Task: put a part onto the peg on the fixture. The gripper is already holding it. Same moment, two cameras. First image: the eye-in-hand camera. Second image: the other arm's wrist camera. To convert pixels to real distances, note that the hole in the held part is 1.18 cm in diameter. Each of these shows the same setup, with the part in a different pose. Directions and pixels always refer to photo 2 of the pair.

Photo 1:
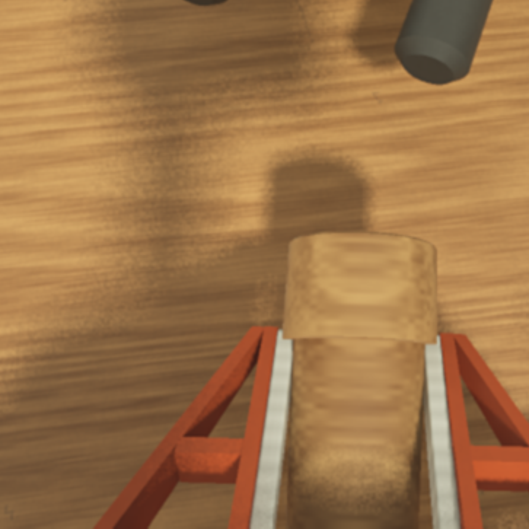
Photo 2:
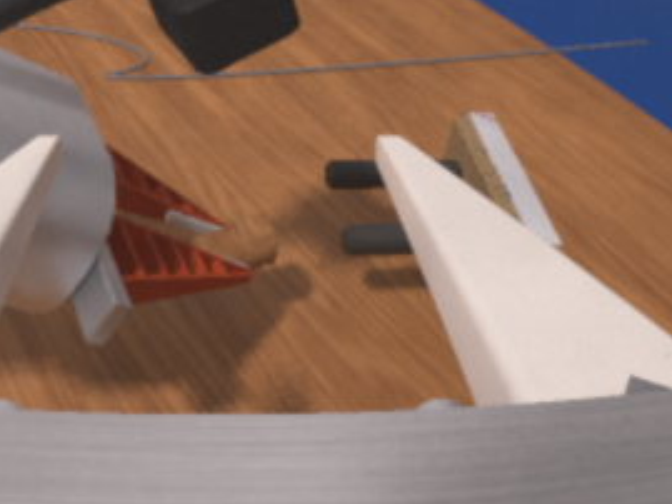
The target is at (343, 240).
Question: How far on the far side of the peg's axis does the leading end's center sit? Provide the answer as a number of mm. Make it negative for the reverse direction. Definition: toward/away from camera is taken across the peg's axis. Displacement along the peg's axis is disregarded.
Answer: -1

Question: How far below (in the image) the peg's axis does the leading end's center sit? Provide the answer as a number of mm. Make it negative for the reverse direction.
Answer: -1
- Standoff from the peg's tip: 28 mm

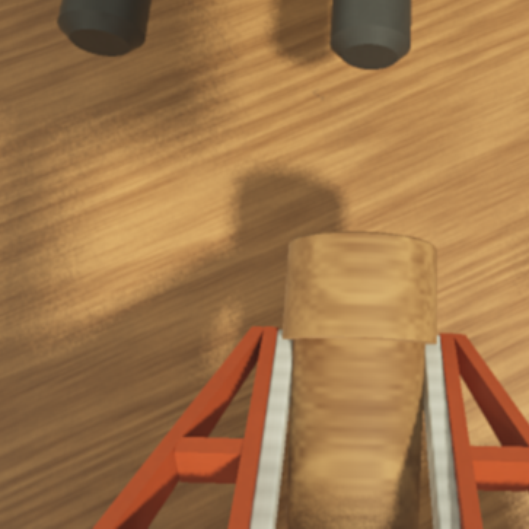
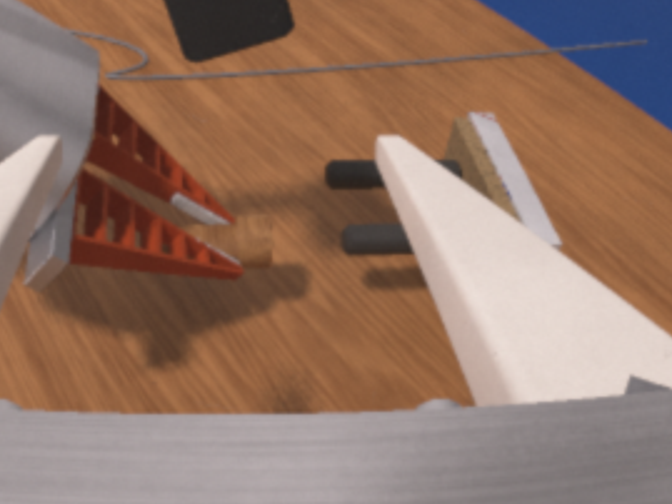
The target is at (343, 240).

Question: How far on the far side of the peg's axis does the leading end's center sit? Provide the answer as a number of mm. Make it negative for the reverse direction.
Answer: 0

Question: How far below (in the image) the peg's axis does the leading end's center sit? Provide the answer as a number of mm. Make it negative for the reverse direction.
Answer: 0
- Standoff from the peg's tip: 27 mm

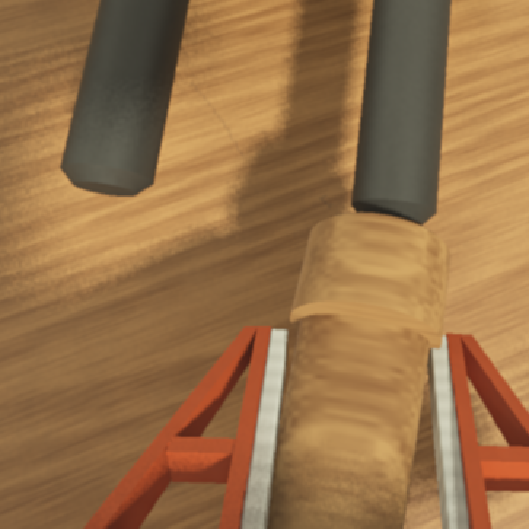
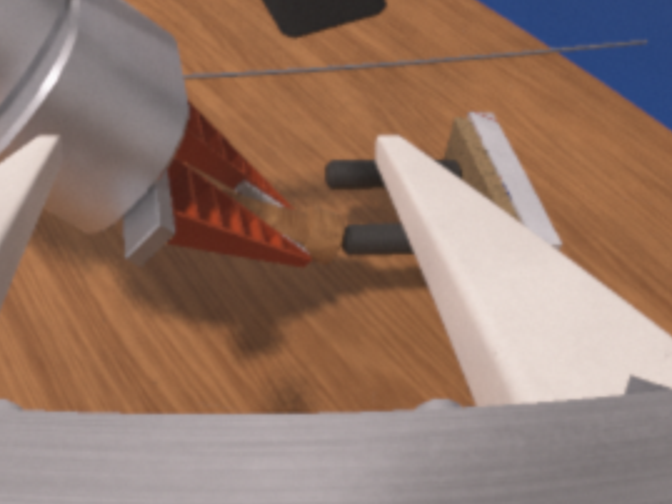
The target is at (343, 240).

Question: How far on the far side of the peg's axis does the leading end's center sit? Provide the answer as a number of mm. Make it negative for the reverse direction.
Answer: 1

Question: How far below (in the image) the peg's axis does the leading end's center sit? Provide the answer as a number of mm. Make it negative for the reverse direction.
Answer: 0
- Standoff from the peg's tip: 3 mm

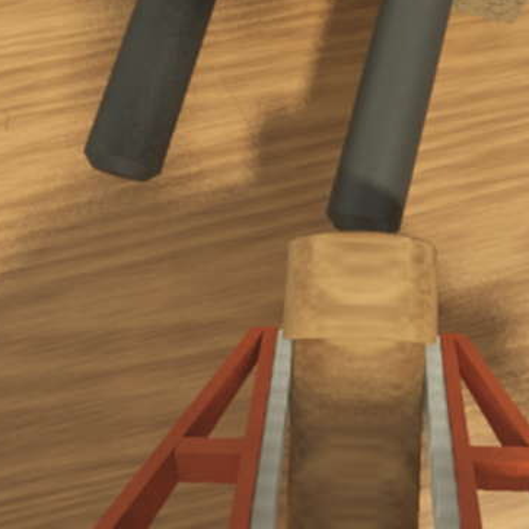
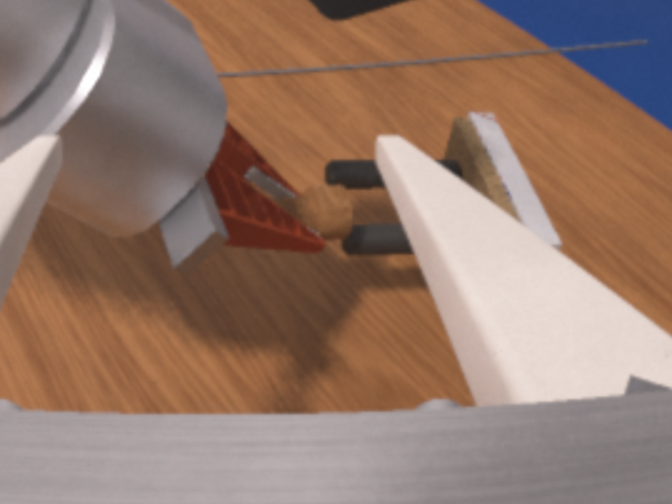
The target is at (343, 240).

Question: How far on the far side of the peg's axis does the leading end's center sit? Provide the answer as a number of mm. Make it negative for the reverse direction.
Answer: -10

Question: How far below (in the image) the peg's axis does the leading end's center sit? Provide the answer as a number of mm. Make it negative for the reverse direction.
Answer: -10
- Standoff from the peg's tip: 3 mm

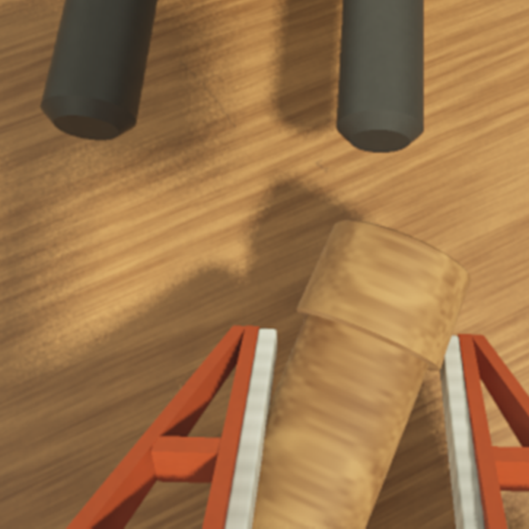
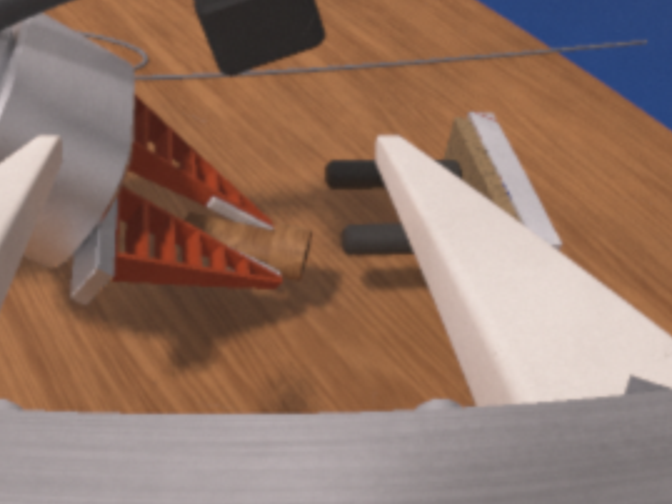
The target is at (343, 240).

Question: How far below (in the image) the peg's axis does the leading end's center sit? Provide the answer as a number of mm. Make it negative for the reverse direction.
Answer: 5
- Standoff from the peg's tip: 14 mm

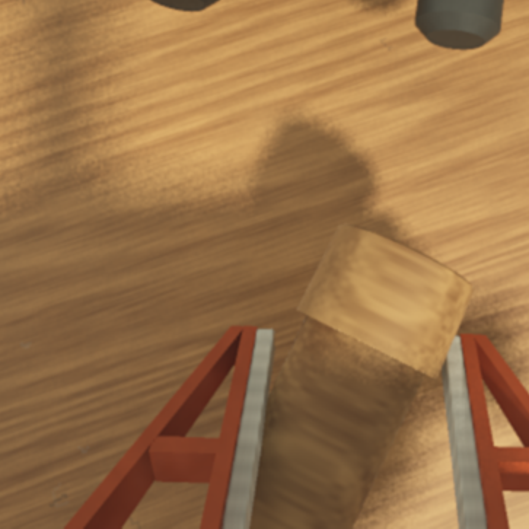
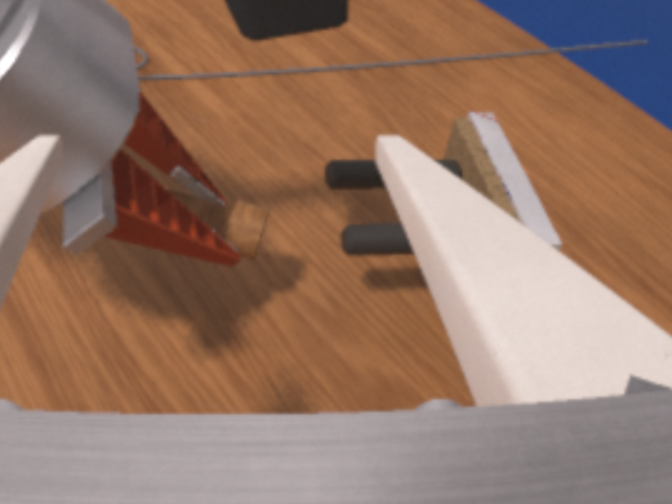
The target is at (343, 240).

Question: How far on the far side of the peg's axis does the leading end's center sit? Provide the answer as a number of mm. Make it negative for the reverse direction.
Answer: 2

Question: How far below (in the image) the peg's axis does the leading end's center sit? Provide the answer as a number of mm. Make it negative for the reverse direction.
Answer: -2
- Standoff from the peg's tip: 29 mm
